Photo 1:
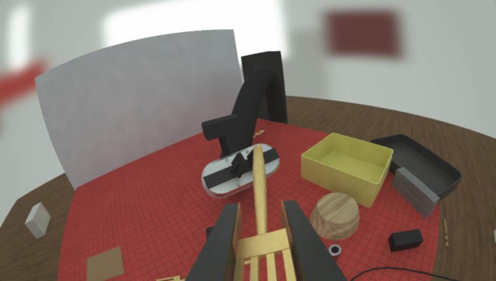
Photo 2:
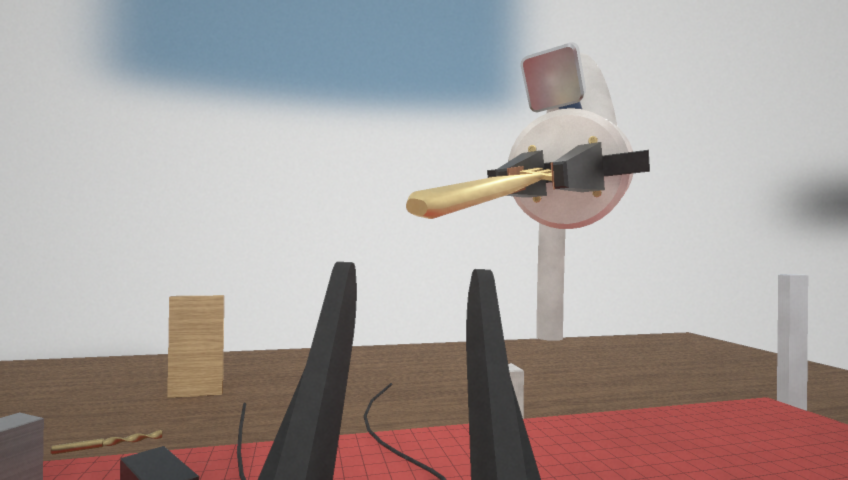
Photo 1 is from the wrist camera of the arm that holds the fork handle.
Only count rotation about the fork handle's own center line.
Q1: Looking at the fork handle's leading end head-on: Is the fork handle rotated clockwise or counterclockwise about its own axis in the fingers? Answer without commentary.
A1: clockwise

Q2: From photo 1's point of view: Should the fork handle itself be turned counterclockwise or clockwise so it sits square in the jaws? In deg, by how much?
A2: clockwise, 16 degrees

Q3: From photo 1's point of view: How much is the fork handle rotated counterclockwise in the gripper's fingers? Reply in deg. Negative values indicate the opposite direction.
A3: 16

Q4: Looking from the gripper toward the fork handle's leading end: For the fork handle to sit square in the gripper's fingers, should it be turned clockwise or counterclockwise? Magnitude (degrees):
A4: clockwise, 16 degrees
